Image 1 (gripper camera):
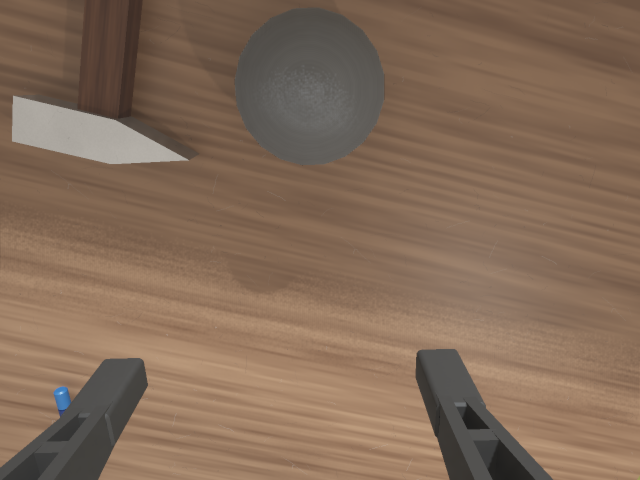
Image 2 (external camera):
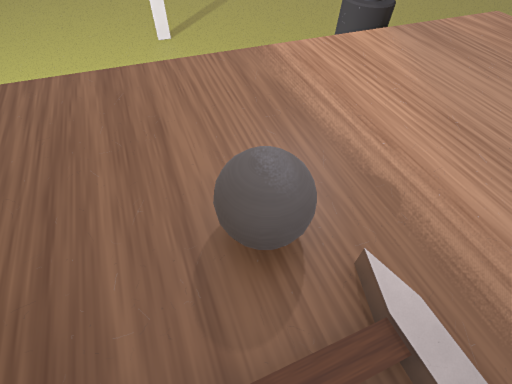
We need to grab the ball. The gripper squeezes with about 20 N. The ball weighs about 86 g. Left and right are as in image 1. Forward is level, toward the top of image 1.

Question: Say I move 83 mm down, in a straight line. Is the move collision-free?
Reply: Yes
